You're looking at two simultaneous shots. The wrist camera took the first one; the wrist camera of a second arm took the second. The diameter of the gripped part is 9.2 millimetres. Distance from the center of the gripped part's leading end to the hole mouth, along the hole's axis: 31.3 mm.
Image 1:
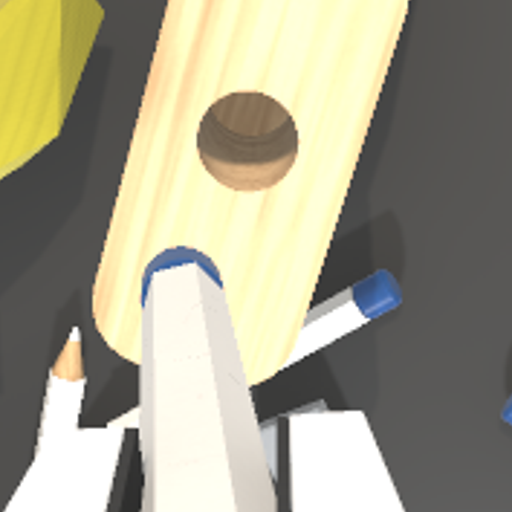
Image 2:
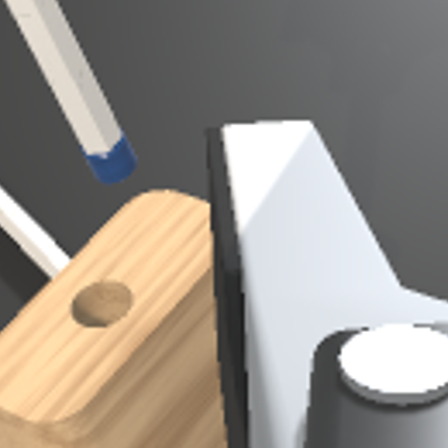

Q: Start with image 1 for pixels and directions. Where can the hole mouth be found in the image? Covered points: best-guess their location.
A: (247, 142)

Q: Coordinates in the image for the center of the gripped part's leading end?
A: (181, 284)

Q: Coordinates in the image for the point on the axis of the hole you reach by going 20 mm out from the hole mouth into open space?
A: (245, 180)

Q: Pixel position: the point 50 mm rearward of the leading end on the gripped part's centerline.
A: (195, 415)

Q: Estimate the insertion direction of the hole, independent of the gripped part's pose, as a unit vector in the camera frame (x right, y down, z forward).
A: [-0.06, -0.42, 0.90]

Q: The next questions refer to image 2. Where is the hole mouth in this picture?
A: (101, 304)

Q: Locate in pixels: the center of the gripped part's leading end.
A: (117, 169)

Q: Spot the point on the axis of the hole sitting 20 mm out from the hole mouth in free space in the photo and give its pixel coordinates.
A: (80, 237)

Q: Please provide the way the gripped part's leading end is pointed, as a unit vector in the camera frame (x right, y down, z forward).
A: [0.30, 0.67, 0.68]

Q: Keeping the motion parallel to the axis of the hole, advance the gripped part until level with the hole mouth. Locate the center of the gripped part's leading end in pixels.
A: (148, 277)

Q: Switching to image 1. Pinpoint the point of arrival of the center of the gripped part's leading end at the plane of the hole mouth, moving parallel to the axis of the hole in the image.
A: (195, 208)

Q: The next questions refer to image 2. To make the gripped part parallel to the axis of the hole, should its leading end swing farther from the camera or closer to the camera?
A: Closer

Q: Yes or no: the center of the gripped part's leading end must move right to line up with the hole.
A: No

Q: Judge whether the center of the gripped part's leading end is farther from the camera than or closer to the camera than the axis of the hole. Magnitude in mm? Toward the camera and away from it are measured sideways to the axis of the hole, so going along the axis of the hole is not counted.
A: Farther, 3.7 mm

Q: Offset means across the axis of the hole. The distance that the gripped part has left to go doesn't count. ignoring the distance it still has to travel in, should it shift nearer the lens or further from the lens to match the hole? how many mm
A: nearer the lens, 3.7 mm

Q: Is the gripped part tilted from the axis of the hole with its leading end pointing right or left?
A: Right

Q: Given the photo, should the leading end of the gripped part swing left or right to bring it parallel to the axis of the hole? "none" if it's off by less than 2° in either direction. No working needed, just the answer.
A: Left
